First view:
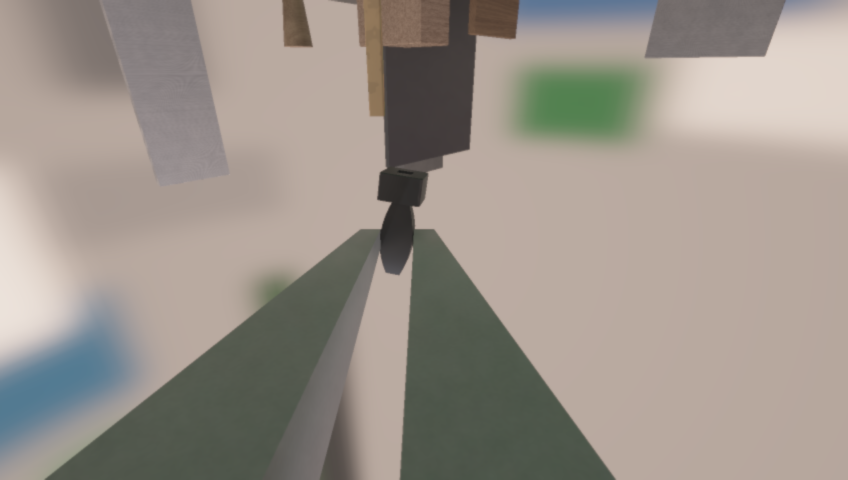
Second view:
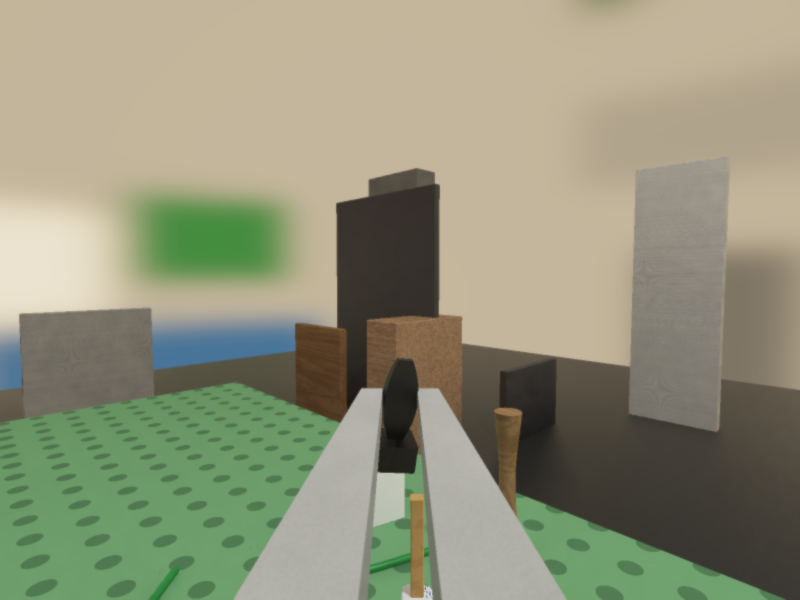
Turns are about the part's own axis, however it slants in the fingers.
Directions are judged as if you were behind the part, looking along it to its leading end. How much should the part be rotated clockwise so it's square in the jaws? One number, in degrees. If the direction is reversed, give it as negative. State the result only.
9.4
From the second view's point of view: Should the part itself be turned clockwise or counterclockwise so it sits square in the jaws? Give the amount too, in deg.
Clockwise, 9.4 degrees
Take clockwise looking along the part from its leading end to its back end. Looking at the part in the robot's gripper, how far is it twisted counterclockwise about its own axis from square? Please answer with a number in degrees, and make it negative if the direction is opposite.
-9.4
